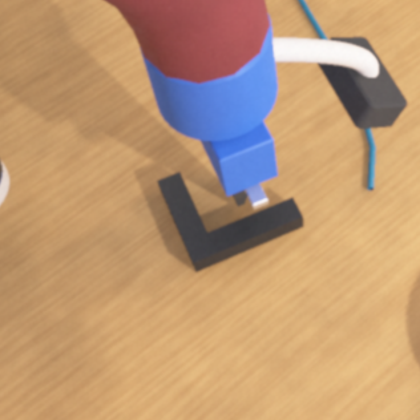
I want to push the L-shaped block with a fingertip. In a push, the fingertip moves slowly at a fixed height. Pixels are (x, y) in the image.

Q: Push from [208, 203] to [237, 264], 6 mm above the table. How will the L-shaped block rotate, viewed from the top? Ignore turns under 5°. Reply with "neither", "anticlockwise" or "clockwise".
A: neither
